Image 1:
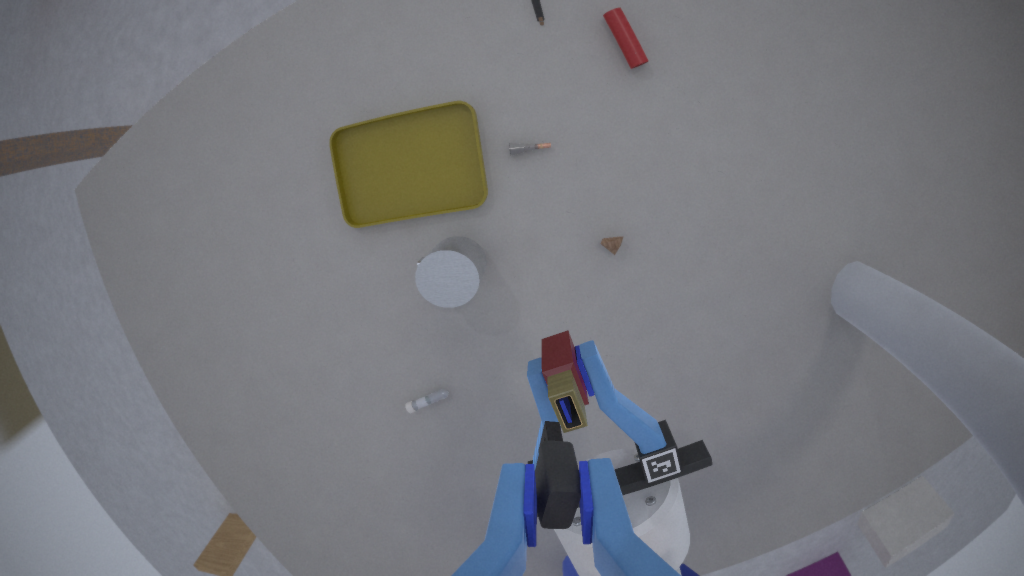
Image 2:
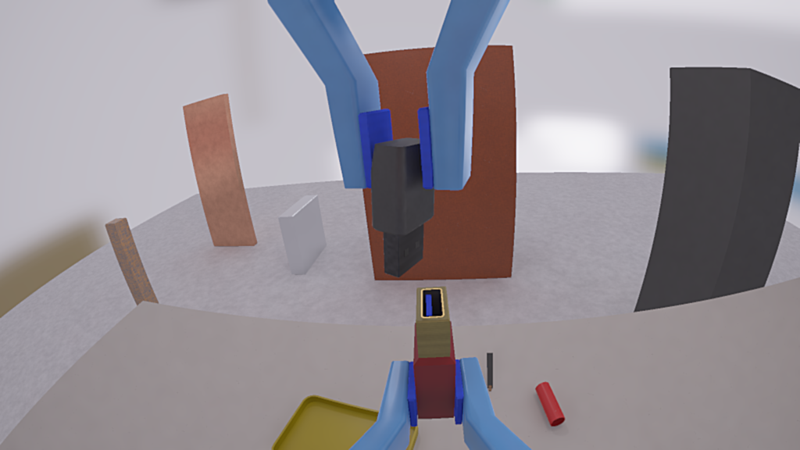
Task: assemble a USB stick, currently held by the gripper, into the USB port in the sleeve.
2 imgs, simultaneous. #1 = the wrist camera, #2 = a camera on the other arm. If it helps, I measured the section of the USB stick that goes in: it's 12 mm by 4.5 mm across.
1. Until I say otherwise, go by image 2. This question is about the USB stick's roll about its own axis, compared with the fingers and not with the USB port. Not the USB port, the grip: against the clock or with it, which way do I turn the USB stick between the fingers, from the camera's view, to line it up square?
against

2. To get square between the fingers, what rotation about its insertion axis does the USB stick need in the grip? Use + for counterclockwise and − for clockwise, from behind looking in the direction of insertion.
13.0°

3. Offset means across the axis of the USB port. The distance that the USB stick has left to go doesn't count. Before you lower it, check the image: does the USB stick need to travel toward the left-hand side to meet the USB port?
No

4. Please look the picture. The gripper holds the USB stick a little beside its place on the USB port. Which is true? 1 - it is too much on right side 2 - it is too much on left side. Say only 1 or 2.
2

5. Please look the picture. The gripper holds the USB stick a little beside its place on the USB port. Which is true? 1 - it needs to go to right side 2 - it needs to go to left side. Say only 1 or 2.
1

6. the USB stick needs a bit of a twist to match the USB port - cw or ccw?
ccw

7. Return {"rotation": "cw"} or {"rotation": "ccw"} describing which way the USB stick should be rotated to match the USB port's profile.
{"rotation": "ccw"}

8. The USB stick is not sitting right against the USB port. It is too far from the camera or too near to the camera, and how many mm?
Too far from the camera, by 1.6 mm.

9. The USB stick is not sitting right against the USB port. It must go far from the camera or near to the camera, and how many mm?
Near to the camera, by 1.6 mm.

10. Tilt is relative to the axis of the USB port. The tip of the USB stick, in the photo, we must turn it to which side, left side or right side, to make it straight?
right
